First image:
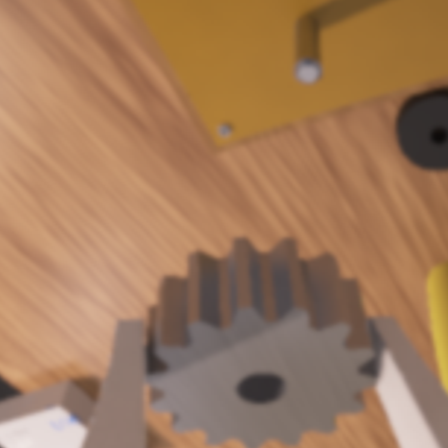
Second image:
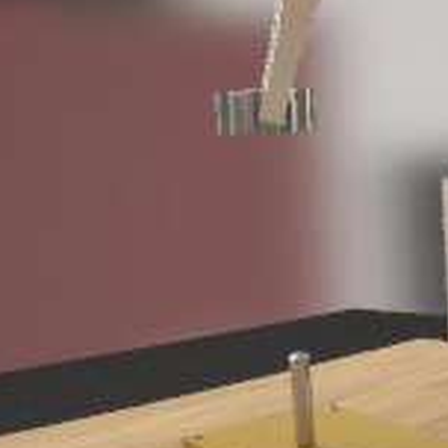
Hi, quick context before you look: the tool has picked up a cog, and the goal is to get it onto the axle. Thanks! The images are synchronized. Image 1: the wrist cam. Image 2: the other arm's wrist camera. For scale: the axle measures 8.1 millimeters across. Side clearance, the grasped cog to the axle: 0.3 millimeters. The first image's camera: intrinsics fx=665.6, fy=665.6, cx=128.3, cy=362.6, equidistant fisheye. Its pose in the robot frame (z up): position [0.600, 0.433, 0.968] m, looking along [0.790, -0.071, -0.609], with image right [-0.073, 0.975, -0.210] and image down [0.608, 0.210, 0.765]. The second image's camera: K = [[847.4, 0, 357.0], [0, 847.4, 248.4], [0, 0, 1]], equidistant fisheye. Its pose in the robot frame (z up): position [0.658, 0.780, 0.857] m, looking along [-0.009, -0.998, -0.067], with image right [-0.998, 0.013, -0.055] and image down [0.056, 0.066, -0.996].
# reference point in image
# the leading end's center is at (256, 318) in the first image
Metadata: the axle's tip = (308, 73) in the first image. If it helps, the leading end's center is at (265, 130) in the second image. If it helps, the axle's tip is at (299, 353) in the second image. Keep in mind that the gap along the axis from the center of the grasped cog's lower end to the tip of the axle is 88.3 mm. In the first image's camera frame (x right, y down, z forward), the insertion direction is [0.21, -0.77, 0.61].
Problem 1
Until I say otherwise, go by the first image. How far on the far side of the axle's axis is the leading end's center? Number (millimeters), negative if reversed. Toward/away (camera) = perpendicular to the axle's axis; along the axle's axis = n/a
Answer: 7.0

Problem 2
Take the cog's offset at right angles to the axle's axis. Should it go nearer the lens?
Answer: Yes

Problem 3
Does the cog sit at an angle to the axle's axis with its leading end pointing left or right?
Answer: Left

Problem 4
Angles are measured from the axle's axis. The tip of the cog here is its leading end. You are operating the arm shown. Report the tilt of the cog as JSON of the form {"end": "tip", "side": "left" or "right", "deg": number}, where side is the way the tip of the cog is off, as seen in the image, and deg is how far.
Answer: {"end": "tip", "side": "left", "deg": 8}
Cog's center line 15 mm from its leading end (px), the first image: (261, 384)
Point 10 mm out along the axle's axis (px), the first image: (308, 89)
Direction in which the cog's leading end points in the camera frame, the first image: [0.07, -0.78, 0.62]
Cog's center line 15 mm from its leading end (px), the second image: (263, 92)
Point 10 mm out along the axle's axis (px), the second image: (297, 328)
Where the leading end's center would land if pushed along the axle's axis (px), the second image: (279, 351)
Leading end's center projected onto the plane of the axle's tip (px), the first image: (277, 93)
